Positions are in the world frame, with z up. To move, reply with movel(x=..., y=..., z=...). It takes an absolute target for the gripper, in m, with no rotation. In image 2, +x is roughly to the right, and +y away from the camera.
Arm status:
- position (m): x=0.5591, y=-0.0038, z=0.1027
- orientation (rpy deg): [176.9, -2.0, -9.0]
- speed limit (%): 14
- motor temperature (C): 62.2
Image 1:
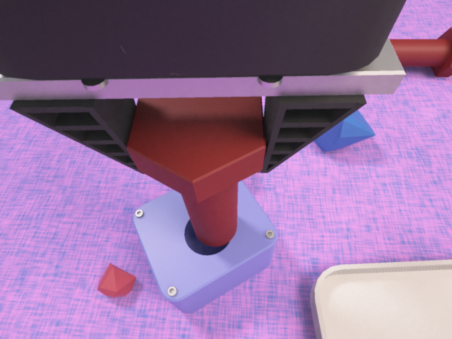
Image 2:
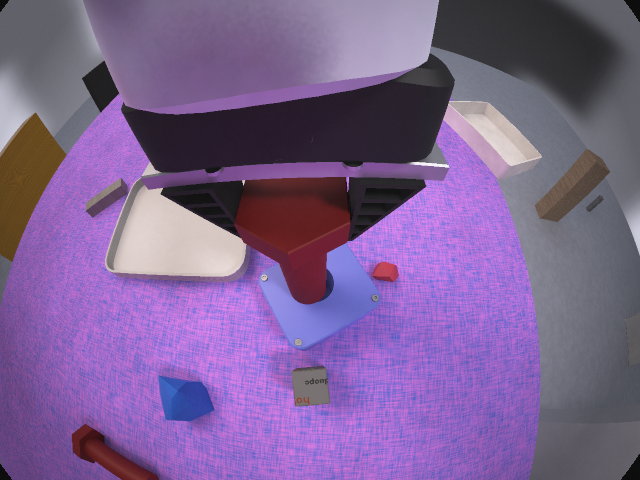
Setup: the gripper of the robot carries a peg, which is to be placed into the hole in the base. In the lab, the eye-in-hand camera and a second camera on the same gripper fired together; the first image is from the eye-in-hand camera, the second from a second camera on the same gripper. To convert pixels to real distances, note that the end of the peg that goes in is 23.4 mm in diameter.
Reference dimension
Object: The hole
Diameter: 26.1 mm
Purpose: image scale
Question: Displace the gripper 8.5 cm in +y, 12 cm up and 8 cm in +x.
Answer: movel(x=0.6391, y=0.0812, z=0.2227)
